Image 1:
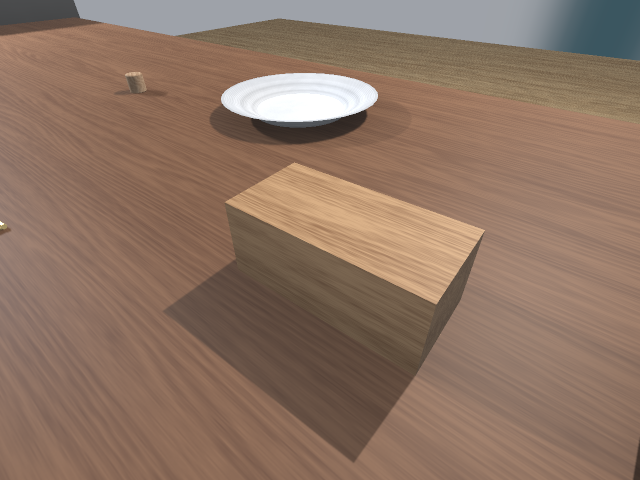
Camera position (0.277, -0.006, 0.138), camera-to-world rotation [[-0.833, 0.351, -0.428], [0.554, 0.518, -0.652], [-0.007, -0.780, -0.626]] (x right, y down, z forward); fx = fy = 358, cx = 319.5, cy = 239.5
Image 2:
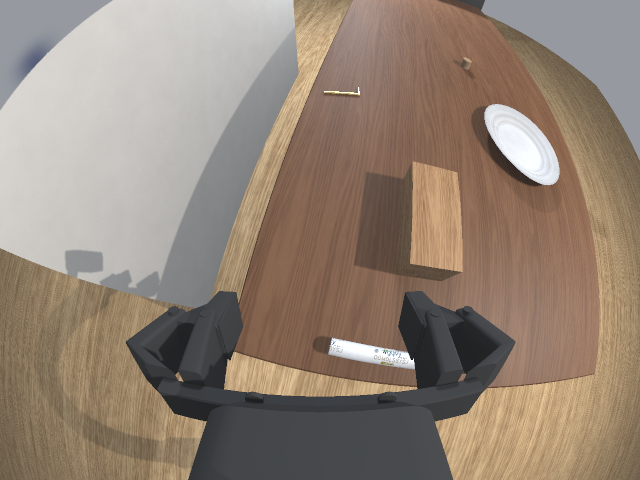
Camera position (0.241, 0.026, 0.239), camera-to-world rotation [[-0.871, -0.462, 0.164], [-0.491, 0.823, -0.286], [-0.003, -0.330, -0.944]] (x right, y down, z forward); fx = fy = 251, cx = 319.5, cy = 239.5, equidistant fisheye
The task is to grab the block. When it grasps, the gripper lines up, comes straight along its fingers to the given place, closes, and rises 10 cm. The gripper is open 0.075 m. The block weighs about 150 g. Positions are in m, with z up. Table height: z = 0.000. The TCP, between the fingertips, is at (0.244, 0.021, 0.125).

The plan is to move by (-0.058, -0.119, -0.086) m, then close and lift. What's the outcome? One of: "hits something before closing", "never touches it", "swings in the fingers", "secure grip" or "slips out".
secure grip

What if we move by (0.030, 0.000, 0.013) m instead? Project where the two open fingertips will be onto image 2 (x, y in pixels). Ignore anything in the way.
(180, 270) and (347, 274)

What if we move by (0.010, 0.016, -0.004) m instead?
(209, 326) and (364, 331)
